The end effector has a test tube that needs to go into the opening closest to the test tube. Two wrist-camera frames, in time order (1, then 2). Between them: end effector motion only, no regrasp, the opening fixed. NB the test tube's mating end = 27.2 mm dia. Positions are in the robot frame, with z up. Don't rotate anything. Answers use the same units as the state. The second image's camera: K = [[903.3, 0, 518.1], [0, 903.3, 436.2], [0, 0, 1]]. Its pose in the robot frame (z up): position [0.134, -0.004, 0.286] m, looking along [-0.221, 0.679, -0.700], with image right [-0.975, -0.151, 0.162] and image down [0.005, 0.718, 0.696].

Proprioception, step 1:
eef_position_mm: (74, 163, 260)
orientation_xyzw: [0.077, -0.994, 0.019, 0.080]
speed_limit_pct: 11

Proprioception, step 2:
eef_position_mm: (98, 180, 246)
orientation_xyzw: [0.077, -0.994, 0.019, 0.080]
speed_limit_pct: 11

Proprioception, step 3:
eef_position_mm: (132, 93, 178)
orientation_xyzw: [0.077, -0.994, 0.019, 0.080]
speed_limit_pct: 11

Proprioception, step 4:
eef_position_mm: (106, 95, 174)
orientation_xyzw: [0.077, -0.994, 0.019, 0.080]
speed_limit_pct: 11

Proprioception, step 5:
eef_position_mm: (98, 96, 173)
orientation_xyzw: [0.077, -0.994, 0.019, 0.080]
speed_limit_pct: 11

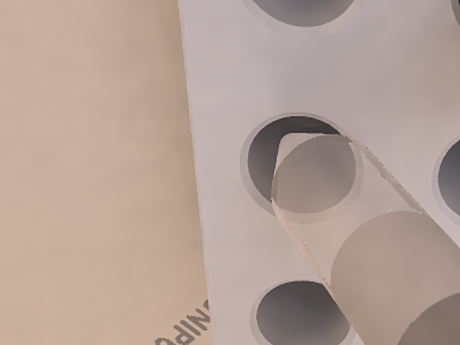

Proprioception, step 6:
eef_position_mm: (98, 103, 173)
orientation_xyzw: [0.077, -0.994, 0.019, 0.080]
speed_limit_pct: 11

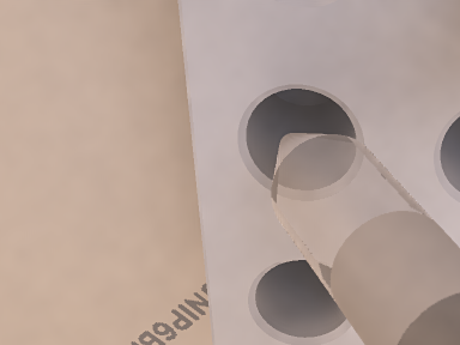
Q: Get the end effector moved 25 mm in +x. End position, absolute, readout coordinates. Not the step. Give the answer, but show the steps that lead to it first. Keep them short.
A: Now at (98, 103, 173)
Move by (25, 0, 0)
x: 98 + 25 = 123
y: 103 + 0 = 103
z: 173 + 0 = 173
Answer: (123, 103, 173)
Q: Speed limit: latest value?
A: 11%
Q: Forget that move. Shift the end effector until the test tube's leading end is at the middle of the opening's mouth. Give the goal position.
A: (96, 108, 163)
